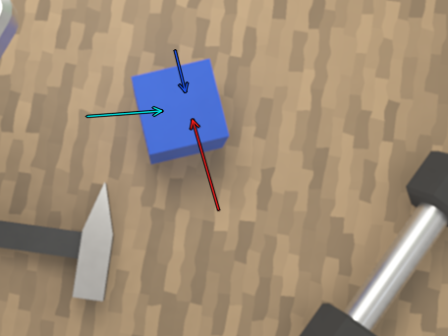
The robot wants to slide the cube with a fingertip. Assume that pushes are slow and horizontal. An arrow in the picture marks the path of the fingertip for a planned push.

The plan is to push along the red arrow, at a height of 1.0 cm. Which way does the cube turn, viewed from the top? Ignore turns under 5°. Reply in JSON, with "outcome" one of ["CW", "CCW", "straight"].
{"outcome": "CCW"}
